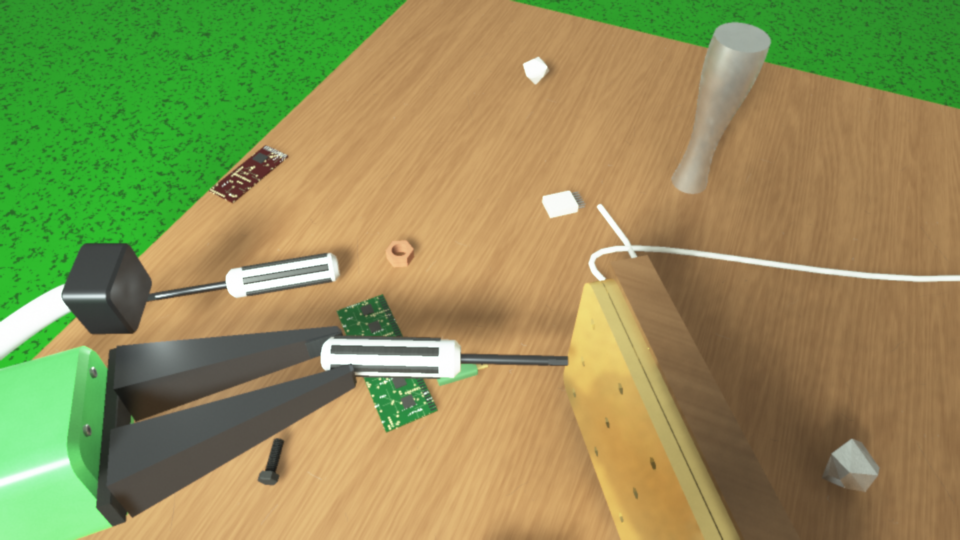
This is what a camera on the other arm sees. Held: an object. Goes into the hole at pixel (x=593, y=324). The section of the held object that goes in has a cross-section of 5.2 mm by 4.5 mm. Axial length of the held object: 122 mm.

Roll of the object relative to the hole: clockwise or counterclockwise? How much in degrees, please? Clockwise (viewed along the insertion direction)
Can't tell exactly from this view: probably between 9° clockwise and 35° counterclockwise. I'd look again from closer, or from another side.

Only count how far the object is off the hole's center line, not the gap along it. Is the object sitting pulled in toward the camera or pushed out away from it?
Pushed out away from the camera, 27.0 mm.

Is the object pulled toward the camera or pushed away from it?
pushed

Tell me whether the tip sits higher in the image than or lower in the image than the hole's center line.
lower

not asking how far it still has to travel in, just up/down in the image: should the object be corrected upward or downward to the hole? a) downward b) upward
b

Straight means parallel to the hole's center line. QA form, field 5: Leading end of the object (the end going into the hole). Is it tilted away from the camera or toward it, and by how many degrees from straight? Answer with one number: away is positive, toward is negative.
-8°
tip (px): (568, 361)
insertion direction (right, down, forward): [0.97, -0.18, 0.16]
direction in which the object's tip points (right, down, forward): [1.00, 0.02, -0.02]
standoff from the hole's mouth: 8.0 mm
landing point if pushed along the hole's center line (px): (583, 357)
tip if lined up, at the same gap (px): (576, 327)
